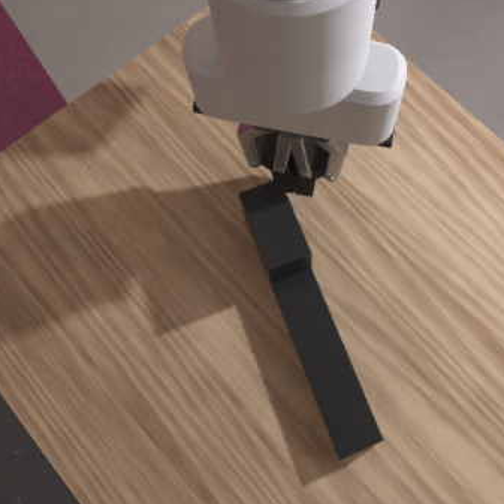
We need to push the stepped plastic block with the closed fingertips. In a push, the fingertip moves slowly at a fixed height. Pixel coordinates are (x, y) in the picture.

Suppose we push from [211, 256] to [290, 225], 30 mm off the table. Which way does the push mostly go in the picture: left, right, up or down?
right

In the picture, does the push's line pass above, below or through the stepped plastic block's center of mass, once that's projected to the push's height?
Above it

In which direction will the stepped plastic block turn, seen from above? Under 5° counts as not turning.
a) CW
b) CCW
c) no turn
a
